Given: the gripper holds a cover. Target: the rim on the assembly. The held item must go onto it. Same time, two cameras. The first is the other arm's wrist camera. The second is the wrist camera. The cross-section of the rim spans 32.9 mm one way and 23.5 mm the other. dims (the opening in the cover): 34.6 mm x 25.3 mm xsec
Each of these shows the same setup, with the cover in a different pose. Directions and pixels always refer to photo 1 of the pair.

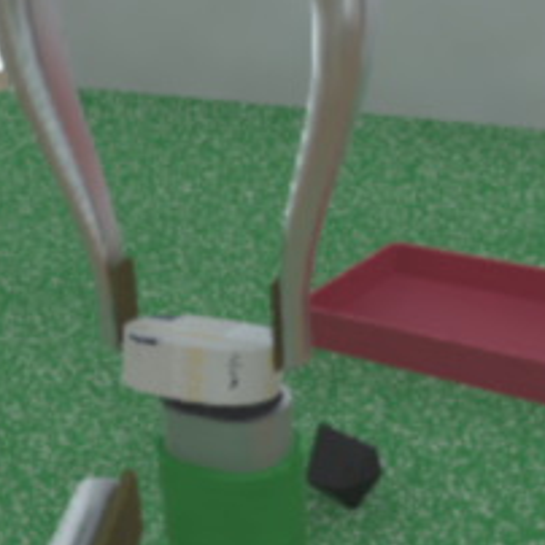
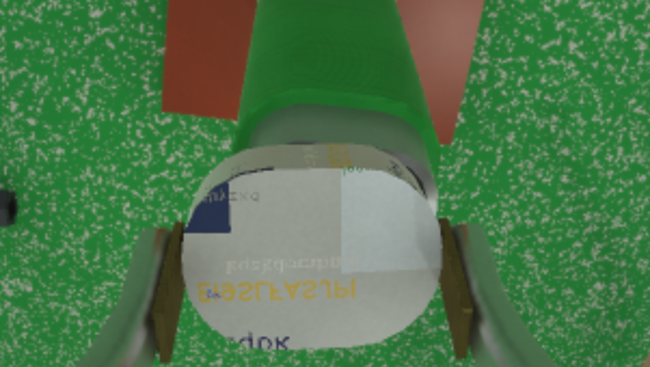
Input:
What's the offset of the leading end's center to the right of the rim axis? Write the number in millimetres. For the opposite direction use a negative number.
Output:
-5.4
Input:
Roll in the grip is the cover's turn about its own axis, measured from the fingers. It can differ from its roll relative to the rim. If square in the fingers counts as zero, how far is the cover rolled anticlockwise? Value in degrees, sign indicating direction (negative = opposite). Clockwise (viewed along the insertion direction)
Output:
0
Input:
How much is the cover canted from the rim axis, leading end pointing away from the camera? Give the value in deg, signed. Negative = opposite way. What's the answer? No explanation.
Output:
-11
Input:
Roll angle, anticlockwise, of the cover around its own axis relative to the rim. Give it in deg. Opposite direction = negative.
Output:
+8
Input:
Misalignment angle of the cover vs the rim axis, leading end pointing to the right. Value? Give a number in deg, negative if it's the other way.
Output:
-8
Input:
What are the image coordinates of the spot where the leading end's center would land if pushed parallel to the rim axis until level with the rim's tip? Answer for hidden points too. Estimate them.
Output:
[203, 397]

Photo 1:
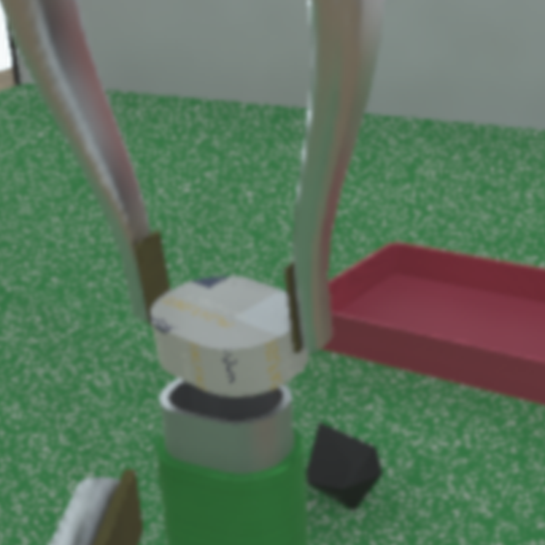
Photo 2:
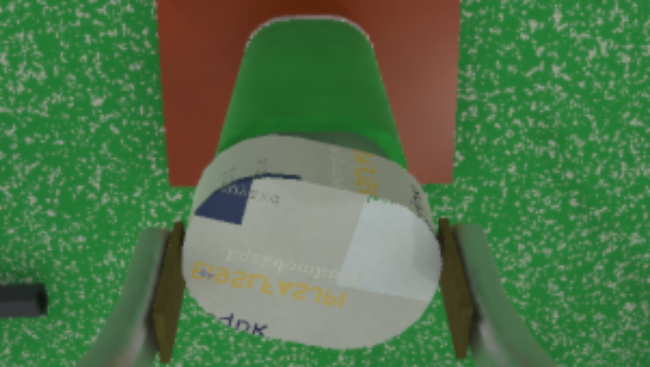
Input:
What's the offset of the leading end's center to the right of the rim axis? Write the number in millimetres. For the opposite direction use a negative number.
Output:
+2.7
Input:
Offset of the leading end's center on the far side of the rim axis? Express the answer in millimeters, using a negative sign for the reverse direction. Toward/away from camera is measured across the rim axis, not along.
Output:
+3.7
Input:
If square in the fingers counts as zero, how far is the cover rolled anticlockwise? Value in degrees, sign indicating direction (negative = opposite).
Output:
-15
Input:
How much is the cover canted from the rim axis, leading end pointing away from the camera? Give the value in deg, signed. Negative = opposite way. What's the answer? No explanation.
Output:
+5
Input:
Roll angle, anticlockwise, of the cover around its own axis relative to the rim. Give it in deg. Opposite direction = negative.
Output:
-15
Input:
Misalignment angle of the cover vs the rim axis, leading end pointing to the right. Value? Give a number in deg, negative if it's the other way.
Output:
+3
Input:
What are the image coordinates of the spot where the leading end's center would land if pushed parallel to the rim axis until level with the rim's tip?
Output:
[236, 387]

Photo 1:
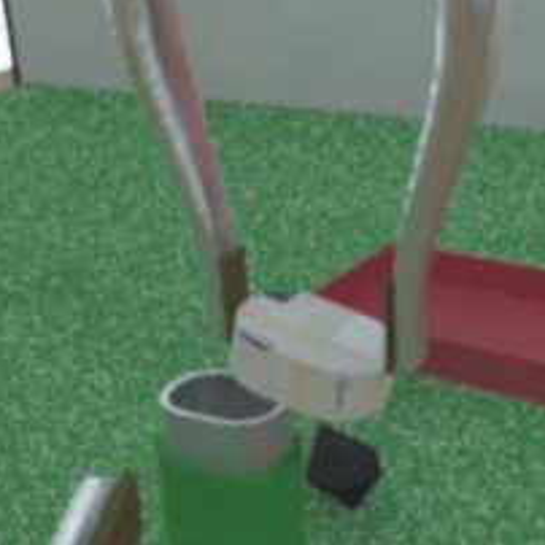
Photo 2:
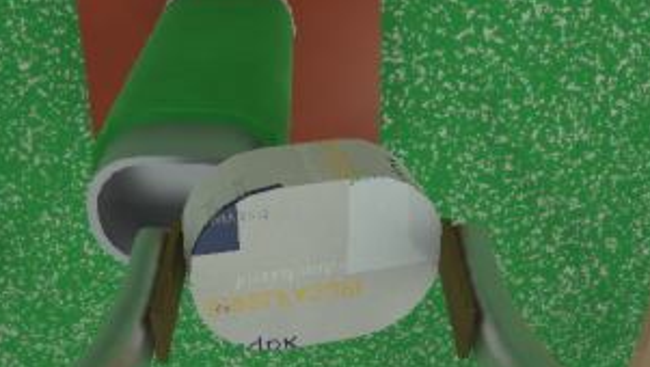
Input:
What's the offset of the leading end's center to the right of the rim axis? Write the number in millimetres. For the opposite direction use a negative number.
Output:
+20.2
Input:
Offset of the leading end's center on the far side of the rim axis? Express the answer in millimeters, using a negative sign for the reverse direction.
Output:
-8.2
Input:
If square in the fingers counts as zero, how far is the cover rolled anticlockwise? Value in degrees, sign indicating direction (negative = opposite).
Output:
0
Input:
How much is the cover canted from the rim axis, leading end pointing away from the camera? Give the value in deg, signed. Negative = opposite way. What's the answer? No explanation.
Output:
+6
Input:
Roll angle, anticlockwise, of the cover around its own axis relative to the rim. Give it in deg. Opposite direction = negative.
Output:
0
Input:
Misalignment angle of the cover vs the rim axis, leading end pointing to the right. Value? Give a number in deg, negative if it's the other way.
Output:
-12
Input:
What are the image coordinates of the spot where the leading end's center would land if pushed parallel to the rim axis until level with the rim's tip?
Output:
[309, 405]
